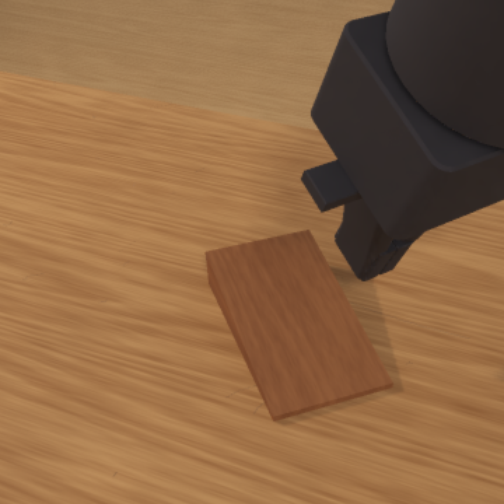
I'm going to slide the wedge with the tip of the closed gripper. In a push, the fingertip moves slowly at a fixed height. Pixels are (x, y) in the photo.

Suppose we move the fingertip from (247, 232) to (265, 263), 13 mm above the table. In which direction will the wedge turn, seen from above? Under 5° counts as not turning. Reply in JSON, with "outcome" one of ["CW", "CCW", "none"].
{"outcome": "none"}
